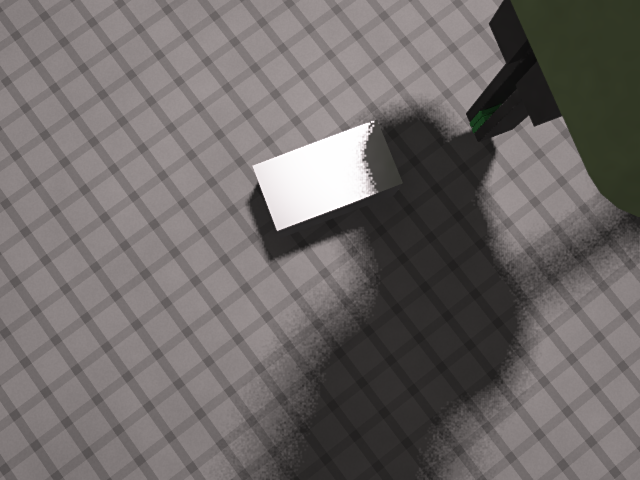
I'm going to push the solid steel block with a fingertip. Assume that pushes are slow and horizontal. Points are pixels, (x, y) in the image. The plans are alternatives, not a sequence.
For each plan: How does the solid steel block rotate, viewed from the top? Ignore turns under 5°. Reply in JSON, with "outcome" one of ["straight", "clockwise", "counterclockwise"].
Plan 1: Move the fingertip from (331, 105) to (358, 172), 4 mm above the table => {"outcome": "clockwise"}
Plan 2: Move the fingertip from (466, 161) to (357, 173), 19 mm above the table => {"outcome": "straight"}
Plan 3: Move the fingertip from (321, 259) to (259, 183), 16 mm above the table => {"outcome": "clockwise"}
